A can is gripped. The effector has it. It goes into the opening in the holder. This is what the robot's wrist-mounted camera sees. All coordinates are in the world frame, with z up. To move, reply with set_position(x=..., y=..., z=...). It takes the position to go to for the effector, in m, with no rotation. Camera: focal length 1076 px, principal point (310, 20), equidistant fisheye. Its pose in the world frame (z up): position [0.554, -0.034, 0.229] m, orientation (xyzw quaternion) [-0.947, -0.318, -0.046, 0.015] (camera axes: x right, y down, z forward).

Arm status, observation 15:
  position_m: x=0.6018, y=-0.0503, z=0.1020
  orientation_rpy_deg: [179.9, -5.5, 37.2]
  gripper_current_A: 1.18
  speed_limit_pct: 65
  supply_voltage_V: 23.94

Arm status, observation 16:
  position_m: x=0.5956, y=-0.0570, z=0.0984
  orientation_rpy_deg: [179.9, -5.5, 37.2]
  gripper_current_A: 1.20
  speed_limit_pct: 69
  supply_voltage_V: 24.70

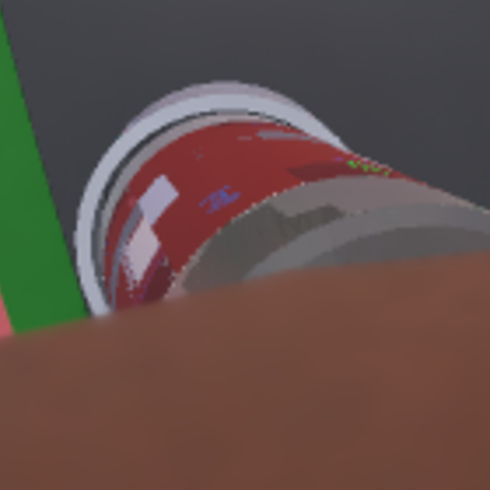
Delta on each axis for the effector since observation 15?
x=-0.0062, y=-0.0067, z=-0.0036

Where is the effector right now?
x=0.5956, y=-0.0570, z=0.0984

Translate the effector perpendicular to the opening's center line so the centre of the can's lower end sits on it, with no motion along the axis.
set_position(x=0.5969, y=-0.0587, z=0.0984)
